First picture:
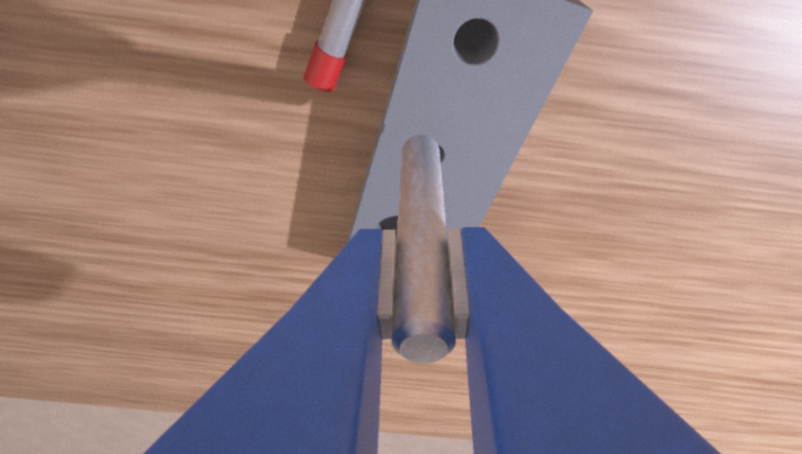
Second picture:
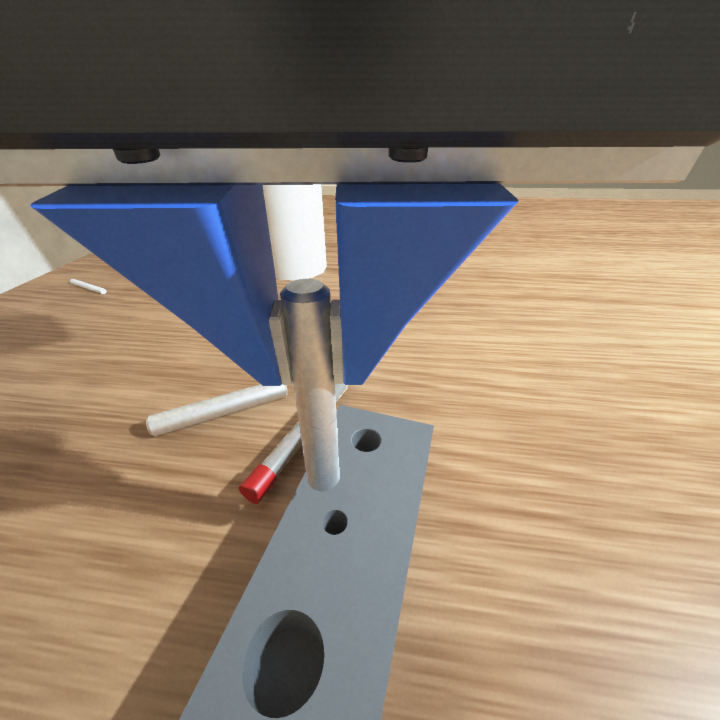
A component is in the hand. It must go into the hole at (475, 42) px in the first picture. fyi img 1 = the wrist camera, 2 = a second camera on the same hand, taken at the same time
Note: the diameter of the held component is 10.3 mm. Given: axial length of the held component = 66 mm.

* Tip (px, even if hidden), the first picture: x=420, y=149
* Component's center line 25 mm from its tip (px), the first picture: x=421, y=200
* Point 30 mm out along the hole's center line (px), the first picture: x=489, y=84
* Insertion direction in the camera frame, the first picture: [0.04, -0.62, 0.78]
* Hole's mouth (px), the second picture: x=366, y=439
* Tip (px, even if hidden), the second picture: x=323, y=479
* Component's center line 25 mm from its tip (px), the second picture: x=318, y=425
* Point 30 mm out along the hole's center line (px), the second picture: x=366, y=382
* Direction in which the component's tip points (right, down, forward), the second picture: [0.00, 0.82, 0.58]
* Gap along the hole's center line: 11.2 mm
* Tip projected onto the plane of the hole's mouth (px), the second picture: x=326, y=498
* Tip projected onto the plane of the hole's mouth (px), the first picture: x=420, y=131
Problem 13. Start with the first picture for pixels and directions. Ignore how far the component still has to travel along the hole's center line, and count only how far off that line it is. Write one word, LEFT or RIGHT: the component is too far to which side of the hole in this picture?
LEFT
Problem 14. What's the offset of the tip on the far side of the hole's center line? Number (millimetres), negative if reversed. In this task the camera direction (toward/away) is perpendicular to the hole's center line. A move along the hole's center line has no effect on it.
+22.8
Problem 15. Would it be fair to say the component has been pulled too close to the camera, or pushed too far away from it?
pushed
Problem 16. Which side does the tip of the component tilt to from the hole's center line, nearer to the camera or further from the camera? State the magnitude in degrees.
1° further
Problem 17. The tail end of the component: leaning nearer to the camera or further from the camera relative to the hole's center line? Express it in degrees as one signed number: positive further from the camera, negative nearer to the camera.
-1
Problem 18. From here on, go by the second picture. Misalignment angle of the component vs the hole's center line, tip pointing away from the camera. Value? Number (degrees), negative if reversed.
-1
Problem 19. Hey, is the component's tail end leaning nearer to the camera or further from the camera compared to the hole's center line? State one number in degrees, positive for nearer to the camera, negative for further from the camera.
-1
